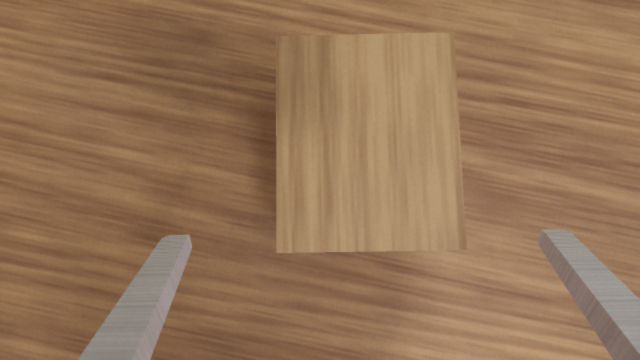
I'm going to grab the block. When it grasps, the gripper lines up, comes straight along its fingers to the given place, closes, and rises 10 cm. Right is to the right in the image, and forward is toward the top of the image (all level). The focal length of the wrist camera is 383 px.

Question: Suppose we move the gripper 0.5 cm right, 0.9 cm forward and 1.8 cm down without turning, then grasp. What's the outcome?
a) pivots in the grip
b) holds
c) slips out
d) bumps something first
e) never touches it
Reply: b

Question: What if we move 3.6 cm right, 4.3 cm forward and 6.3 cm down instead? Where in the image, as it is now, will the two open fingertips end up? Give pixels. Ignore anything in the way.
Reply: (329, 133) and (536, 129)

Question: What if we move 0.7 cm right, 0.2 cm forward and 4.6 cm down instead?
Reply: (253, 228) and (489, 225)
